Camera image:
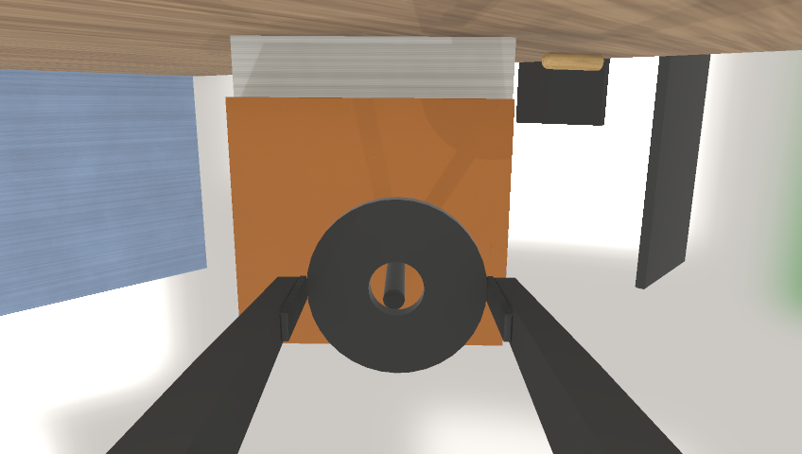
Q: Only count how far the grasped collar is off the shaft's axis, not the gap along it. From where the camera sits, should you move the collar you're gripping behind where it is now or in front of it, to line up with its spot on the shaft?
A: Behind
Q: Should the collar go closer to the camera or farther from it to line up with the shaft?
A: Farther
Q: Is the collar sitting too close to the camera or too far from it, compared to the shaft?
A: Too close
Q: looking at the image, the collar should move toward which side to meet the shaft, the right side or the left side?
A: the left side
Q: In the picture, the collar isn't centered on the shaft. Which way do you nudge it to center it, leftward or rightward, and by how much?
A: Leftward, 0.7 mm
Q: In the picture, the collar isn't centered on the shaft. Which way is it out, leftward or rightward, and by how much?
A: Rightward, 0.7 mm
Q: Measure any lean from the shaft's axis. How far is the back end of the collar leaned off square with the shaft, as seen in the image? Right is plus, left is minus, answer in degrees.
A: -2°
